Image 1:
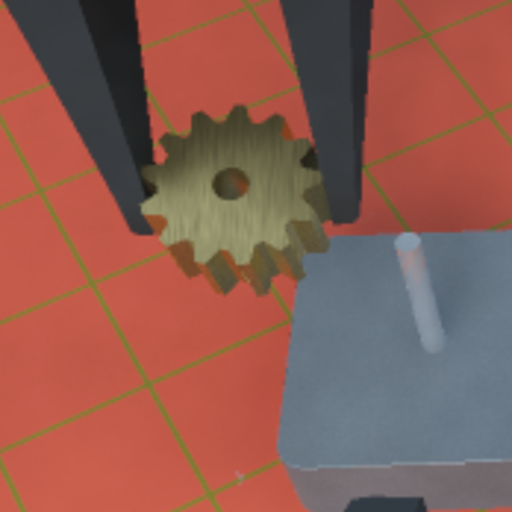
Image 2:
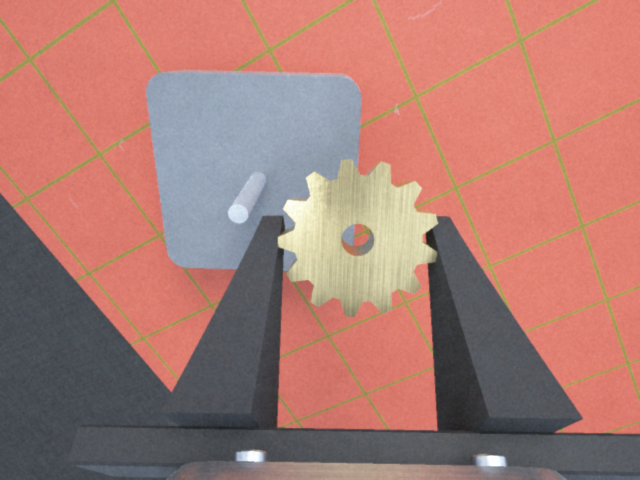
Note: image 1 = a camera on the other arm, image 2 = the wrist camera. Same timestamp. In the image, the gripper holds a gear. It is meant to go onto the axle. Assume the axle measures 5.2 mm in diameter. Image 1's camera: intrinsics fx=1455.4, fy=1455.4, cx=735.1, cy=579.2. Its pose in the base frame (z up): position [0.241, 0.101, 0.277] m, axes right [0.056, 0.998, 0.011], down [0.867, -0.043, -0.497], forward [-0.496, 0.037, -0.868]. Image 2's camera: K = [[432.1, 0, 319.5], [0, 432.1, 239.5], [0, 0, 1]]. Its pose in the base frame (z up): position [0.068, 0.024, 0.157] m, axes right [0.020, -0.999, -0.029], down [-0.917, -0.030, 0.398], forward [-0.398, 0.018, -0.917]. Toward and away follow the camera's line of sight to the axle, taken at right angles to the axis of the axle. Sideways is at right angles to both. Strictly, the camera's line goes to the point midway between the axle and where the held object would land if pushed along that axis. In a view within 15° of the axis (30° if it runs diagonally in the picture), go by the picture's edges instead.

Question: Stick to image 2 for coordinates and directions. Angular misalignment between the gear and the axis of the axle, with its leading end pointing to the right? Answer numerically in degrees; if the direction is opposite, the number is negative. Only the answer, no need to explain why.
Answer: +4
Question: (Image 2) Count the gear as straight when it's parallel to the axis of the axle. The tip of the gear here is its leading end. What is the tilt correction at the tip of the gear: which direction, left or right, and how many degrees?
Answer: Left, 4°
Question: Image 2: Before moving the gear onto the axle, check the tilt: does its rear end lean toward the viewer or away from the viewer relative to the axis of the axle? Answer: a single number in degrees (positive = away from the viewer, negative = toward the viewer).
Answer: -14
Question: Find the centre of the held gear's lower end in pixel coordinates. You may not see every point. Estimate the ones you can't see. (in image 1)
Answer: (250, 218)
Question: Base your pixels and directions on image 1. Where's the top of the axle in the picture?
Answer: (407, 241)
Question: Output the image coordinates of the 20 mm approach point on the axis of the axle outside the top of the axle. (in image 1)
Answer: (388, 169)
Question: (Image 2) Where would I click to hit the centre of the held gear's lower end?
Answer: (355, 231)
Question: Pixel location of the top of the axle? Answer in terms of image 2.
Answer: (238, 213)
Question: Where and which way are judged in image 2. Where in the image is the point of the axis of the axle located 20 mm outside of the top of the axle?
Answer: (219, 245)
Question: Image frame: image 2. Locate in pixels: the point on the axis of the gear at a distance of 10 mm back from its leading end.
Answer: (357, 237)
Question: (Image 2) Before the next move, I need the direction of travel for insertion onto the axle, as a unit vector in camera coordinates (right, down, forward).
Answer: [0.03, -0.40, 0.92]
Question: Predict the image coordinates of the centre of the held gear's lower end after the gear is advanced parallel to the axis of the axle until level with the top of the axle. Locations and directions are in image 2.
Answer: (354, 222)
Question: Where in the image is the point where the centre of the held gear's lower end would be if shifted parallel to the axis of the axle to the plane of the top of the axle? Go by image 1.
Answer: (259, 242)
